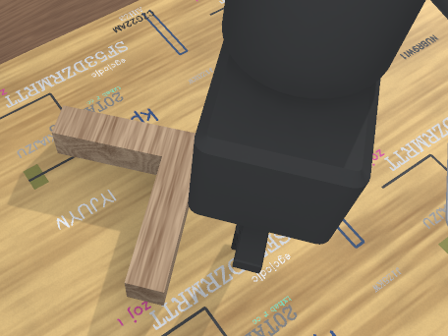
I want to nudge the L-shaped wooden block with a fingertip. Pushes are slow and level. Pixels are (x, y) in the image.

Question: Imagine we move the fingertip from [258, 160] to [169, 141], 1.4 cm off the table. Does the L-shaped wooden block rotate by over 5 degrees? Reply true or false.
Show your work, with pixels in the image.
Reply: In the image, it goes mostly left.
The center of mass is at [144, 182].
The push's line passes above the center of mass.
Pushing left, above the center of mass, turns it counterclockwise.
Answer: true
